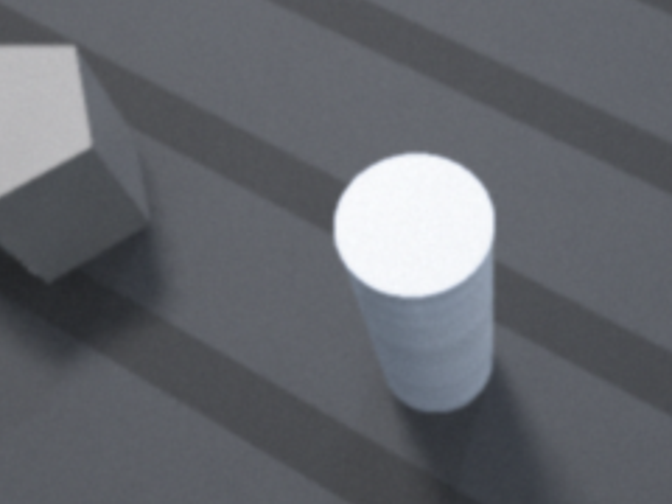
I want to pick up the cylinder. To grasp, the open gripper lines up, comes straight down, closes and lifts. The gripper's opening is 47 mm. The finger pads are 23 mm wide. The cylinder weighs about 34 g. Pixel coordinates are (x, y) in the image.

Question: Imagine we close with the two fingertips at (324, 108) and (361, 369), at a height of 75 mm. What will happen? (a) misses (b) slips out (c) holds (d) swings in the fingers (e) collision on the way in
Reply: a
